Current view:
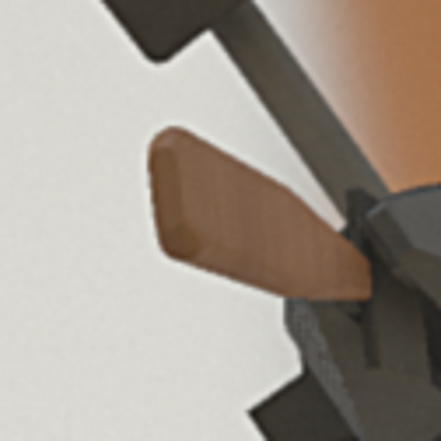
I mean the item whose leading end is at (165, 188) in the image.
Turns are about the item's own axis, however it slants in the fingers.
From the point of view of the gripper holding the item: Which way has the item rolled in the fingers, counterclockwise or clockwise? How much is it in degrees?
27° counterclockwise

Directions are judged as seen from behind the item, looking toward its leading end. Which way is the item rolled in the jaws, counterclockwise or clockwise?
counterclockwise

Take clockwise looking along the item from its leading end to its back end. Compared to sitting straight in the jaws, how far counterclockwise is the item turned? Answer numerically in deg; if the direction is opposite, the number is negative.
-27
